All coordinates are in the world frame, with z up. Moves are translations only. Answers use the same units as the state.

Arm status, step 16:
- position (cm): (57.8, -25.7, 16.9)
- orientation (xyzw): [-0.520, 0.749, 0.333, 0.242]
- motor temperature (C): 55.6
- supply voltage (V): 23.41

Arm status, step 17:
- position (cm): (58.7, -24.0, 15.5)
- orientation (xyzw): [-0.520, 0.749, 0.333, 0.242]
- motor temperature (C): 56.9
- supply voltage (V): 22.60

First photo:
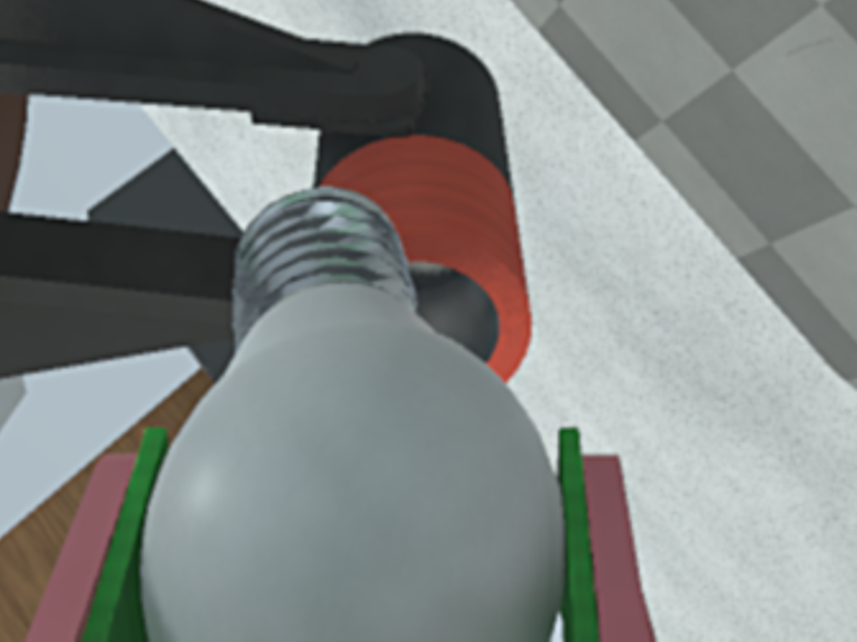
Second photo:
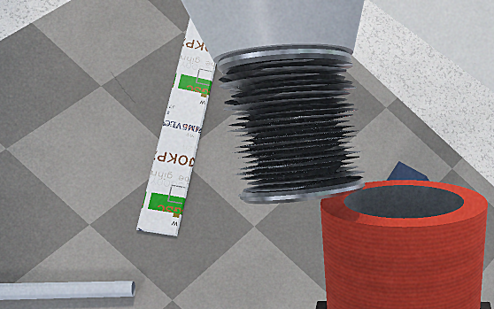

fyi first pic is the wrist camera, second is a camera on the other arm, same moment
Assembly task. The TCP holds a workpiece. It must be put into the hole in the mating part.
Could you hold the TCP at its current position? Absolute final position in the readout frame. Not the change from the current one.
(58.7, -24.0, 15.5)
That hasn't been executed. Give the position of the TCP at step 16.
(57.8, -25.7, 16.9)
